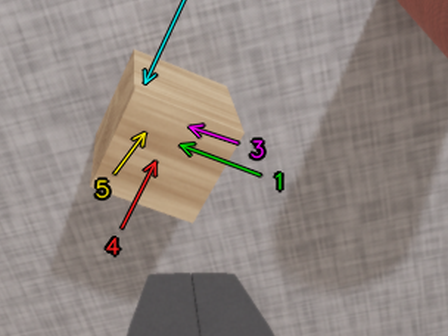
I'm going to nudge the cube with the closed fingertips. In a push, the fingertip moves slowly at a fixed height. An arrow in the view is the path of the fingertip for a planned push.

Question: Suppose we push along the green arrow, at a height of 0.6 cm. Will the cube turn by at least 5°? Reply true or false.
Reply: true
